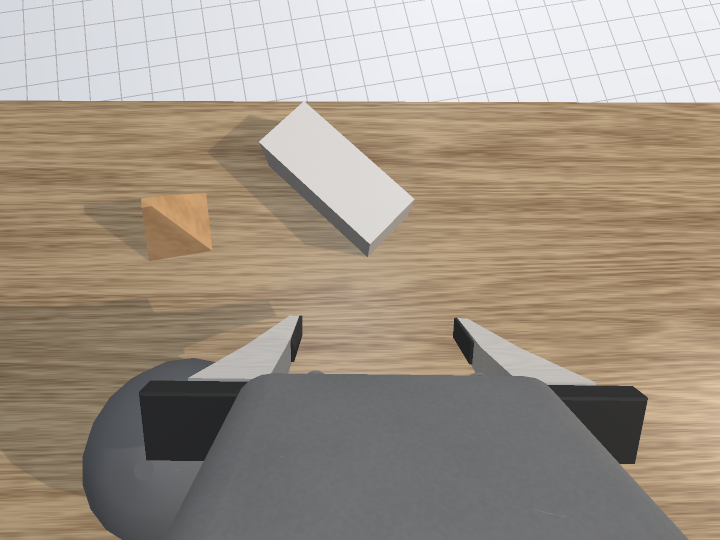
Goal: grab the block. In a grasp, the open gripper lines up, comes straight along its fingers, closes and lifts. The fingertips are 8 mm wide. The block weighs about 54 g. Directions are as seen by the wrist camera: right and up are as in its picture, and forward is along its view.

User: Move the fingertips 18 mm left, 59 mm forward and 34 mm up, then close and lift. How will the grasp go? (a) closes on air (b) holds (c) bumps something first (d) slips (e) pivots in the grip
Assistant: d
